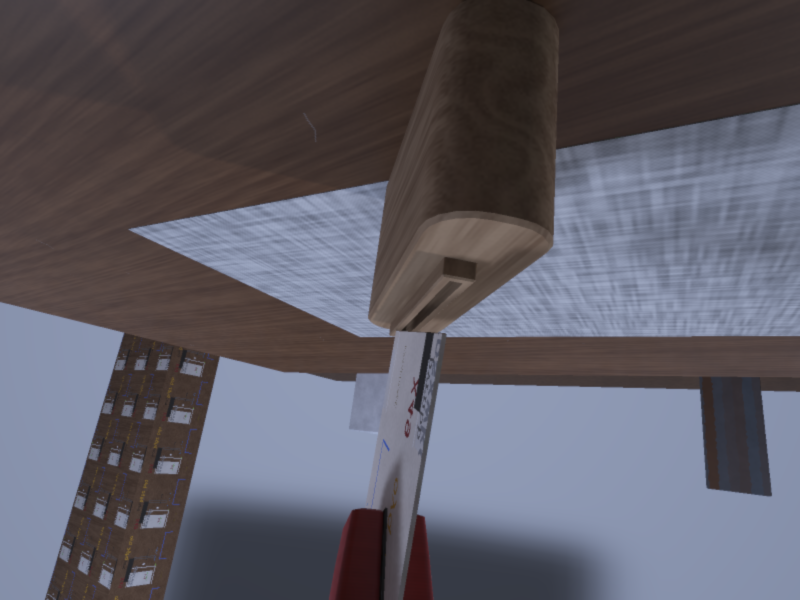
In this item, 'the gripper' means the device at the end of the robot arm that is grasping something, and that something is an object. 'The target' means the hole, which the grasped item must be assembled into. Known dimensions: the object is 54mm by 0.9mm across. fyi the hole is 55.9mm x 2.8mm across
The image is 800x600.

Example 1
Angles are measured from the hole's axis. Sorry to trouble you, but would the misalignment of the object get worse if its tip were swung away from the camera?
No

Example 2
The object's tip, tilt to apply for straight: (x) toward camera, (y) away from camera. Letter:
y

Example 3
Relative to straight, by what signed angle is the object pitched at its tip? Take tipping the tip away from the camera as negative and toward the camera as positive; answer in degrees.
+12°

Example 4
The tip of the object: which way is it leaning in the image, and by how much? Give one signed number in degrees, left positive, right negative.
-3°

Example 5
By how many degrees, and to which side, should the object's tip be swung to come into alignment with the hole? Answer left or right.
3 degrees, left

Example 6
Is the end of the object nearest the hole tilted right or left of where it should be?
right

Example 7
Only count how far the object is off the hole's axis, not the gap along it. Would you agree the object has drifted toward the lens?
Yes

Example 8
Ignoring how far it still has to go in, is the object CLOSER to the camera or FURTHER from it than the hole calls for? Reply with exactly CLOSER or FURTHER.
CLOSER

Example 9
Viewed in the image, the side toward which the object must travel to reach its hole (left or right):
Right

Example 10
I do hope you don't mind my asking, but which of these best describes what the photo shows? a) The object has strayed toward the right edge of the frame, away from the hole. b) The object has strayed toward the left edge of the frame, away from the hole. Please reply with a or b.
b

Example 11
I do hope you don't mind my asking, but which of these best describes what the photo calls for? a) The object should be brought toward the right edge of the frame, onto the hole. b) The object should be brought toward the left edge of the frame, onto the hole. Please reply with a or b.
a
